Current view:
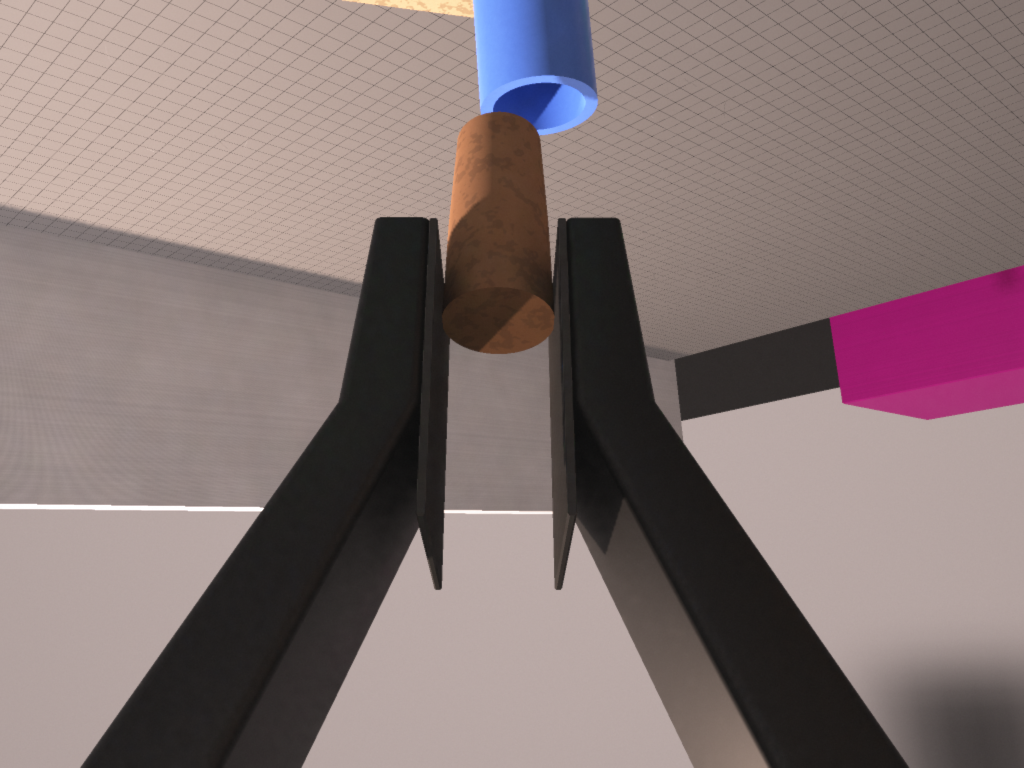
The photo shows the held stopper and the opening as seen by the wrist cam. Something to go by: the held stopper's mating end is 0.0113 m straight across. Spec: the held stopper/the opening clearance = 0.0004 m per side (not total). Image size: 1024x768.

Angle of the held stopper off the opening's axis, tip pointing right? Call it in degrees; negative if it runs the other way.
+3
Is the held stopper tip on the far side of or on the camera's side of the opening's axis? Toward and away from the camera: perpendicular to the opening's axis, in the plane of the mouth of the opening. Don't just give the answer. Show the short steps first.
Tip at [498, 144], opening at [539, 107]
Gap along the axis ≈ 8.9 mm
Pushed straight in, it lands at [494, 77]
Its miss has a component of 33.4 px towards the camera
Scale that way ≈ 4.1 px/mm
Offset = 33.4 / 4.1 = 8.1 mm
=> camera's side
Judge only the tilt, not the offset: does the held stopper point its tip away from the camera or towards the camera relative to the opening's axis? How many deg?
20° away
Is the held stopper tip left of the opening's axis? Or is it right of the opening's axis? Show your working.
Tip at [498, 144], opening at [539, 107]
Gap along the axis ≈ 8.9 mm
Pushed straight in, it lands at [494, 77]
Its miss has a component of 42.5 px left
Scale that way ≈ 7.9 px/mm
Offset = 42.5 / 7.9 = 5.4 mm
=> left
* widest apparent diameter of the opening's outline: 92 px
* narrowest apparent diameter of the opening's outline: 46 px
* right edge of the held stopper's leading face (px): [540, 141]
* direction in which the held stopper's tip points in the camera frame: [-0.01, -0.85, 0.53]
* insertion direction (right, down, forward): [-0.07, -0.97, 0.22]
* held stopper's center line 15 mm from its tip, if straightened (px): [507, 261]
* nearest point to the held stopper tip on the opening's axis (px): [544, 169]
